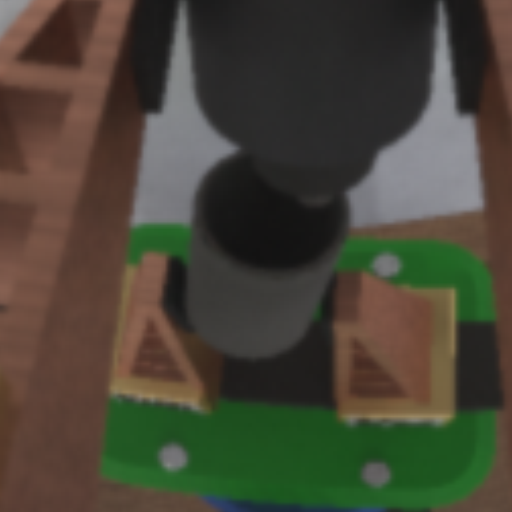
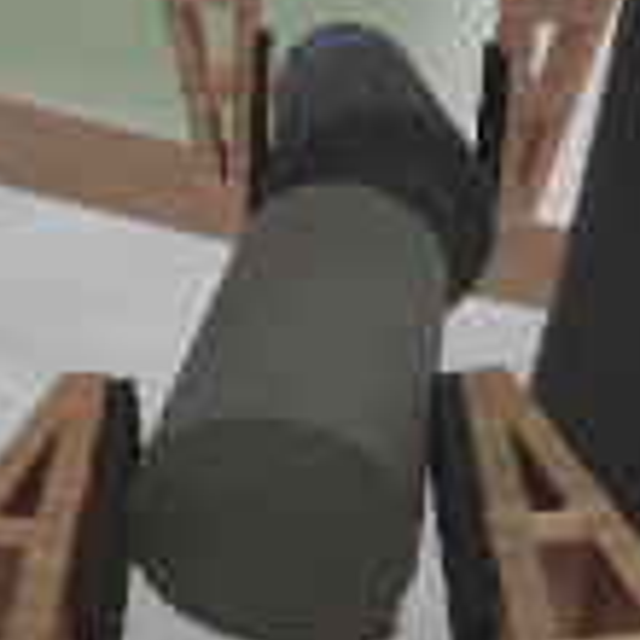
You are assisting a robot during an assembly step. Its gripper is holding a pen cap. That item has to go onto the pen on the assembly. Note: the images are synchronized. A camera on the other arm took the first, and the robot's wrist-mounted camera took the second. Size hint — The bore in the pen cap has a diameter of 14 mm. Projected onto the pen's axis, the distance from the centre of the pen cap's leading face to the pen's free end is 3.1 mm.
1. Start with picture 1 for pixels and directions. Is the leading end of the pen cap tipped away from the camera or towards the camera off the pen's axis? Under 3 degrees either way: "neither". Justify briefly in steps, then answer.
Leading end at (273, 209)
30 mm back along its center line: (250, 300)
If it were straight, that would be at (282, 344)
The difference has a component of 40.6 px away from the camera
At about 6.39 px/mm, that's 40.6 / 6.39 = 6.4 mm
Its back end leans asin(6.4 / 30) = 12° that way, so its leading end points towards the camera
Answer: towards
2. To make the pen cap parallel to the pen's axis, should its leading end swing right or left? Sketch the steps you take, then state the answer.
Leading end at (273, 209)
30 mm back along its center line: (250, 300)
If it were straight, that would be at (282, 344)
The difference has a component of 31.4 px left
At about 8.27 px/mm, that's 31.4 / 8.27 = 3.8 mm
Its back end leans asin(3.8 / 30) = 7° that way, so its leading end points right
Answer: left
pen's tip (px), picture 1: (314, 191)
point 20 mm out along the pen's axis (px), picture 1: (316, 292)
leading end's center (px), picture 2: (339, 280)
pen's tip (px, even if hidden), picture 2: (393, 273)
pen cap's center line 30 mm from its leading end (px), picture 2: (272, 527)
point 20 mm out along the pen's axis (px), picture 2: (416, 358)
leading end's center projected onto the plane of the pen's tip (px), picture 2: (338, 269)
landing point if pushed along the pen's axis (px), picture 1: (271, 191)
